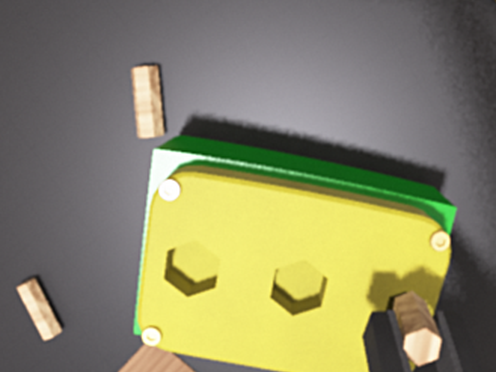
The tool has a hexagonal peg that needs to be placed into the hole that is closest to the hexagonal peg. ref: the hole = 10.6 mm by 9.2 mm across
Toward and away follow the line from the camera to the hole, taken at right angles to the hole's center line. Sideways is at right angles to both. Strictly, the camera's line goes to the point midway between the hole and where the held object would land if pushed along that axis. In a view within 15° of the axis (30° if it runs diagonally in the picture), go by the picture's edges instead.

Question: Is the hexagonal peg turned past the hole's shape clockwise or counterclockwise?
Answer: counterclockwise

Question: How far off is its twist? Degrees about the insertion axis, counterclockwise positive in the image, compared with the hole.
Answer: +8

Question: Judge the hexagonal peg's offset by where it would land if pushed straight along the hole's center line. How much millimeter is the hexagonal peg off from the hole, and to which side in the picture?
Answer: 2.0 mm to the right

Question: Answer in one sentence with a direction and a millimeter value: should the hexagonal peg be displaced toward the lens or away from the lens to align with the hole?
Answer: It should be displaced 2.5 mm away from the lens.

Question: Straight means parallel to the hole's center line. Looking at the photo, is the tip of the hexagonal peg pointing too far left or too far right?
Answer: It's pointing too far right.

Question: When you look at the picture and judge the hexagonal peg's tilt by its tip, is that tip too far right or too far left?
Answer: The tip is too far right.

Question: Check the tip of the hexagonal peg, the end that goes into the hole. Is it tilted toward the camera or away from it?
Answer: Away from it

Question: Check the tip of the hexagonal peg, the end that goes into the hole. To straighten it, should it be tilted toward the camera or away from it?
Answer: Toward the camera
